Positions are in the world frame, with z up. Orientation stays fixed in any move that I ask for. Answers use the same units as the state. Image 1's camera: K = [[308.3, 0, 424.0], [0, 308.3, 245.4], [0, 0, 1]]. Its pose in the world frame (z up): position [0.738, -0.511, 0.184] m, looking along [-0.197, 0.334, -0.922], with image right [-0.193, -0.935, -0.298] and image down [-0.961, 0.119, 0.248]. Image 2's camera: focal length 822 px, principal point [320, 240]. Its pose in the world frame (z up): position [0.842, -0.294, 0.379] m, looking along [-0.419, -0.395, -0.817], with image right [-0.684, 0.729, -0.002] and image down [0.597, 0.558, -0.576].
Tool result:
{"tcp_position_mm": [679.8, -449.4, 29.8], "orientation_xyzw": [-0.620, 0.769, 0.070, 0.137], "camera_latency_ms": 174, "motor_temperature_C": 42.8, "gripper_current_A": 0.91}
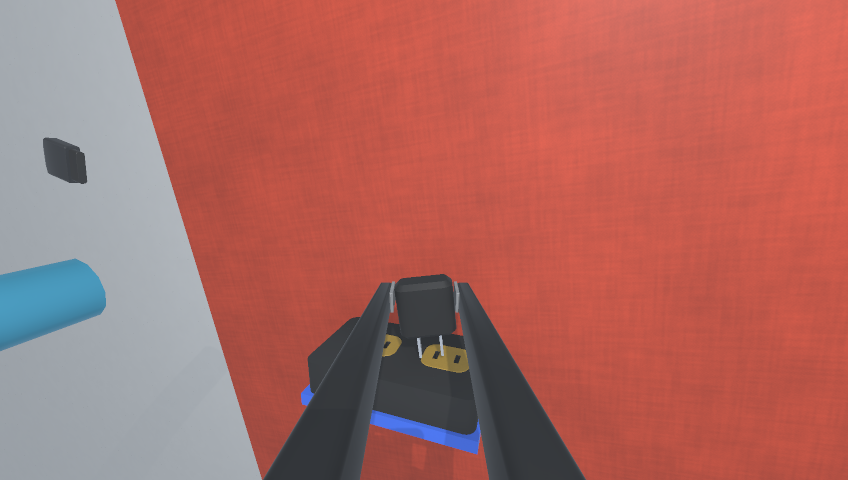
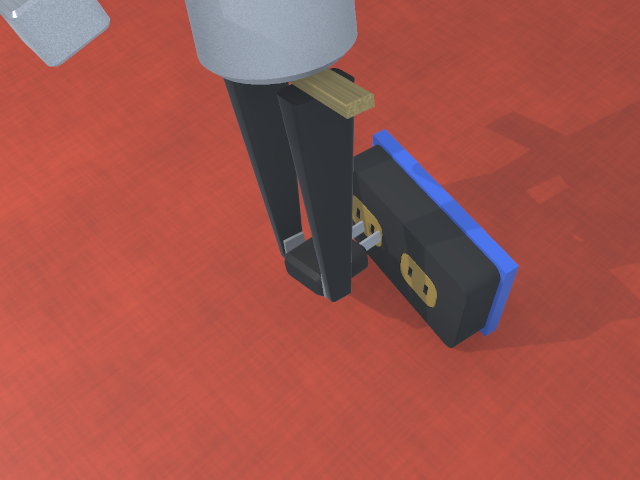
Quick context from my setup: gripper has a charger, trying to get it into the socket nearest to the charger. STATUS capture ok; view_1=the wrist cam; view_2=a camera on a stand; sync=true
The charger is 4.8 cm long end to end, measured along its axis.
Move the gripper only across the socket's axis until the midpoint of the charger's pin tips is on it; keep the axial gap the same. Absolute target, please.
[677.9, -457.6, 26.7]
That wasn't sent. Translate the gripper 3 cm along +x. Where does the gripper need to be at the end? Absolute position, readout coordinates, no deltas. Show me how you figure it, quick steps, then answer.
Now at [679.8, -449.4, 29.8]
Move by [30.0, 0.0, 0.0]
x: 679.8 + 30.0 = 709.8
y: -449.4 + 0.0 = -449.4
z: 29.8 + 0.0 = 29.8
Answer: [709.8, -449.4, 29.8]
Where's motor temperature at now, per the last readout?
42.8 C
